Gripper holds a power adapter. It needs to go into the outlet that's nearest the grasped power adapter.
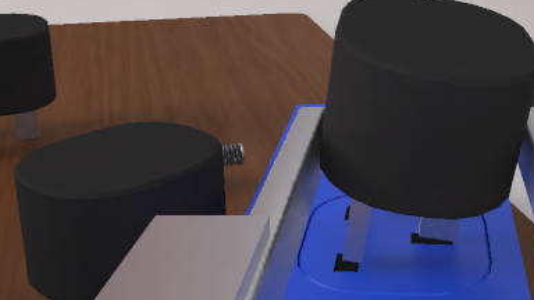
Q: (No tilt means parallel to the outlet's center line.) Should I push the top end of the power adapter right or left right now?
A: Left
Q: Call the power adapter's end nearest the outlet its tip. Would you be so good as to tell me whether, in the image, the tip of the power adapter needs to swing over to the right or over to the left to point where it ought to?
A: It needs to swing 7.7° over to the right.
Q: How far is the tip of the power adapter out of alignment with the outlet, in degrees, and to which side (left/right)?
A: 7.7 degrees, left
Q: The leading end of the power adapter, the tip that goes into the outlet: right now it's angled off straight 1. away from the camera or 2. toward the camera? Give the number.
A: 1
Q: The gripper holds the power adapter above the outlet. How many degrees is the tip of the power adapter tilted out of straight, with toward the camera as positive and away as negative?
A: -6.0°
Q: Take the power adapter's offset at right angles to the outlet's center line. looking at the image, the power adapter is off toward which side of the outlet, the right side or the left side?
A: the right side
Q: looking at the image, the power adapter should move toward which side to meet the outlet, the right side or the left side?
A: the left side
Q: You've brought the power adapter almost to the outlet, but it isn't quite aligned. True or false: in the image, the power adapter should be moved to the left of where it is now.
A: True
